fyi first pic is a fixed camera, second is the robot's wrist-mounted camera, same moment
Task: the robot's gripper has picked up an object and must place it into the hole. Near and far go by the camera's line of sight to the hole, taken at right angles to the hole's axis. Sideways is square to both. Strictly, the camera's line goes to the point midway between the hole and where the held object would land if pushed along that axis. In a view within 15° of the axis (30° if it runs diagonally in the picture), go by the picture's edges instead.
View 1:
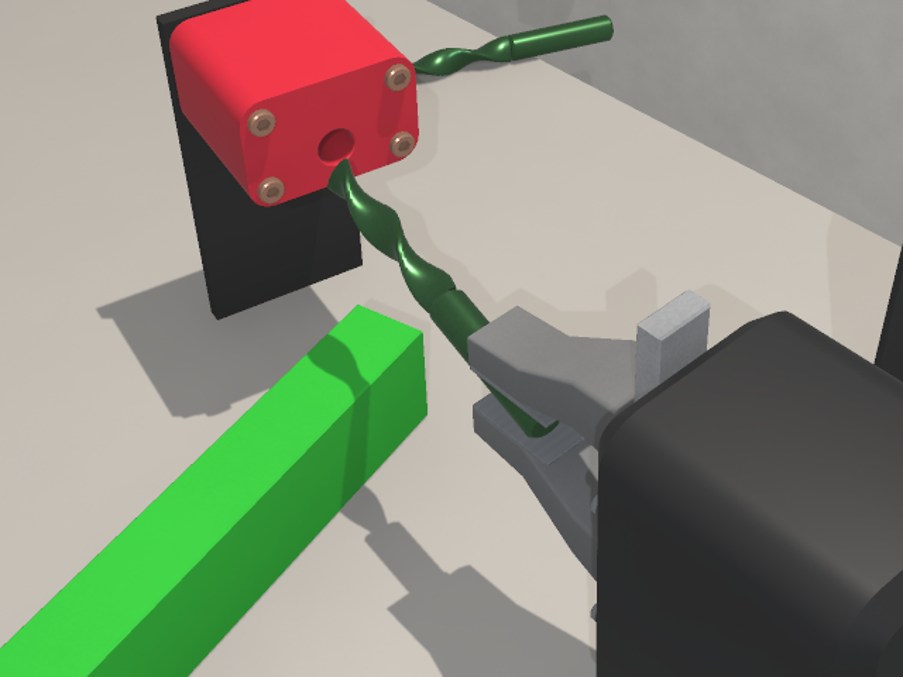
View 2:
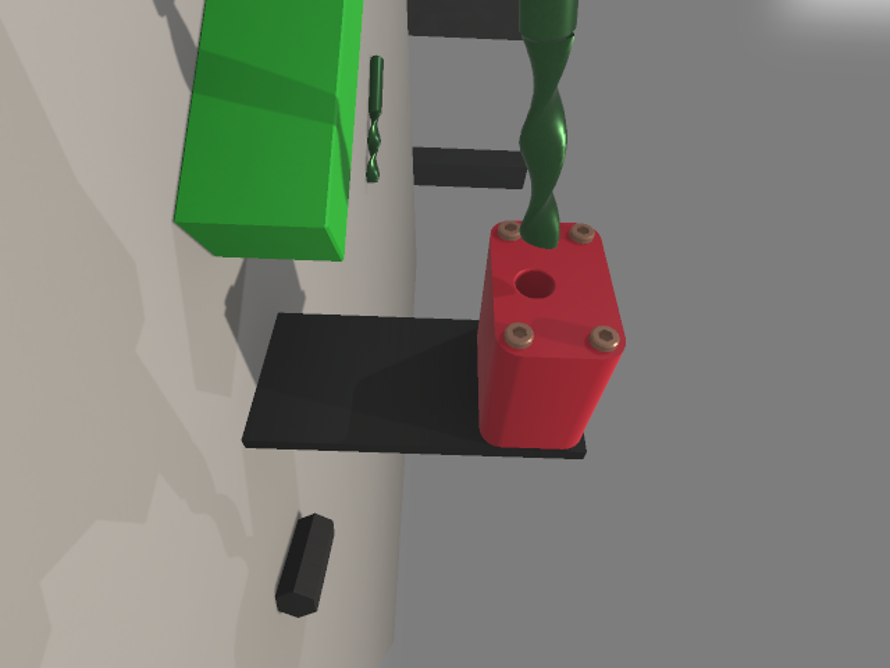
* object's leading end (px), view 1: [338, 174]
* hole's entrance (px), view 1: [336, 147]
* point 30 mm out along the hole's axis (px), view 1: [392, 208]
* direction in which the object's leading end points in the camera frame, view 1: [-0.54, -0.66, 0.53]
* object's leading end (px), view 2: [539, 240]
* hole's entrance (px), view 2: [534, 283]
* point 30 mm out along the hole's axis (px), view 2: [557, 185]
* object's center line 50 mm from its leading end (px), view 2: [547, 29]
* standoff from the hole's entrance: 10.3 mm
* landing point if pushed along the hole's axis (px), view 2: [532, 270]
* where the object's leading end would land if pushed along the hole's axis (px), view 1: [320, 153]
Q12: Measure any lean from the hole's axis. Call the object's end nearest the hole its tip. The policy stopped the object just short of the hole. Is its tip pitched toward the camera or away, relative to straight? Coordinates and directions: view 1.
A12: Its tip is pitched toward the camera.
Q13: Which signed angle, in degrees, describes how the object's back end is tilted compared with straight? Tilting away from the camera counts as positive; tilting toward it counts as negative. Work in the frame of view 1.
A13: +9°
